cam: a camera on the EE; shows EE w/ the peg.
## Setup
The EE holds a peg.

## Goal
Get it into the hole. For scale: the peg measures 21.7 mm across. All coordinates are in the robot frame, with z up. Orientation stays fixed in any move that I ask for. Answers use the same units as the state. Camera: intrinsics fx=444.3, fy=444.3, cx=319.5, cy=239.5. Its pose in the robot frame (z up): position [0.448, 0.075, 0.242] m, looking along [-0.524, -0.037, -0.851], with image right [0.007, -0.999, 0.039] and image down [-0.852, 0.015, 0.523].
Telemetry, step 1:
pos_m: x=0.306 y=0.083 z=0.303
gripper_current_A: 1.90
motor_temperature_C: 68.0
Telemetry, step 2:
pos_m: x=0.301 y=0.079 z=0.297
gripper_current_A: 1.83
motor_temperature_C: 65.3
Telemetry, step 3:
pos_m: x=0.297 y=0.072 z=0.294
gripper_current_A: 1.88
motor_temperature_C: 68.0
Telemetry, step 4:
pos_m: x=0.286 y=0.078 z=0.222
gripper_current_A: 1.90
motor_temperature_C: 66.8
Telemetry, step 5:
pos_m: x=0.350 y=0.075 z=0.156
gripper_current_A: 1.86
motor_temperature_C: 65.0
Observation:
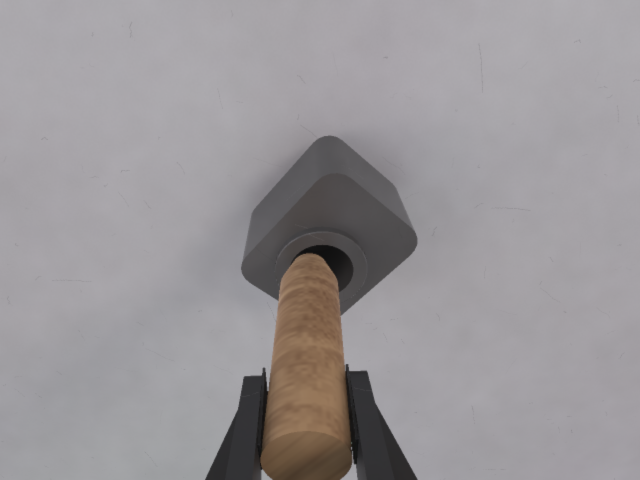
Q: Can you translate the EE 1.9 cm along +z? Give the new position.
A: x=0.350 y=0.075 z=0.175
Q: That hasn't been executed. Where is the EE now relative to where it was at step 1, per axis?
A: x=0.044 y=-0.008 z=-0.147
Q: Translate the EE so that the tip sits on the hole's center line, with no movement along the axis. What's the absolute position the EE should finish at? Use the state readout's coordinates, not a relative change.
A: x=0.347 y=0.070 z=0.156
